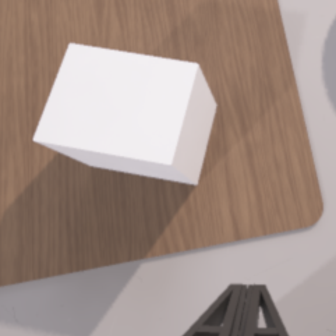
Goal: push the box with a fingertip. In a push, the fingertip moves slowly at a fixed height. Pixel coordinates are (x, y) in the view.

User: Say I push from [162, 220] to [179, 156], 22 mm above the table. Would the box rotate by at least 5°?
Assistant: Yes

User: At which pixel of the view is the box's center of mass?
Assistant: [138, 120]

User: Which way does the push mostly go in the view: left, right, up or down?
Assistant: up
